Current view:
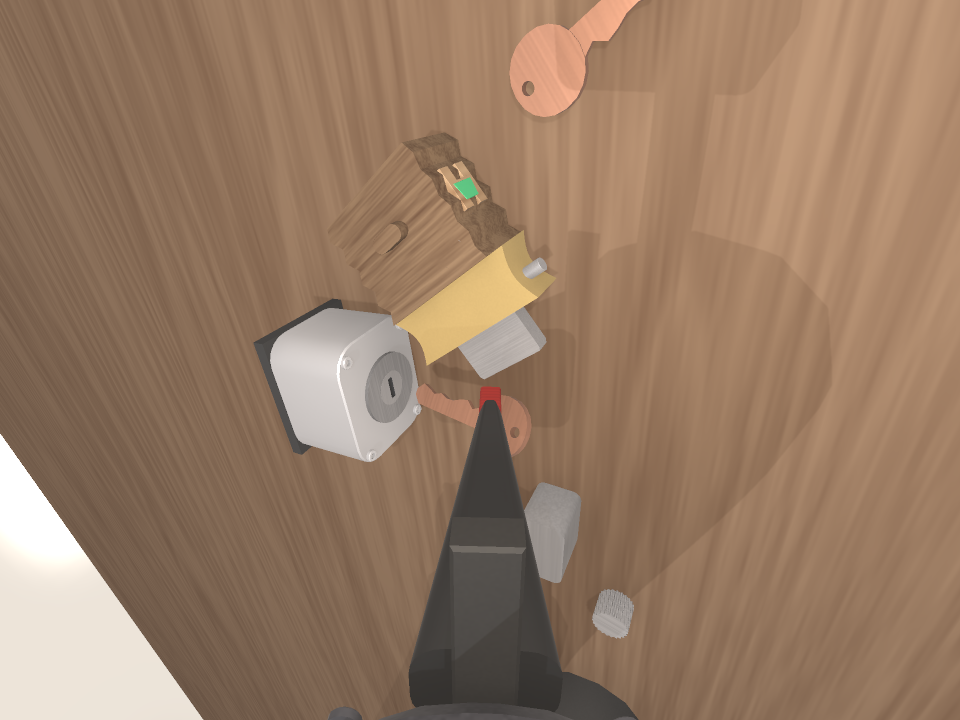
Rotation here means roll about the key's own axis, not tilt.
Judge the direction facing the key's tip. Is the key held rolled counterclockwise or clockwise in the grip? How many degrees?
Counterclockwise, 27°
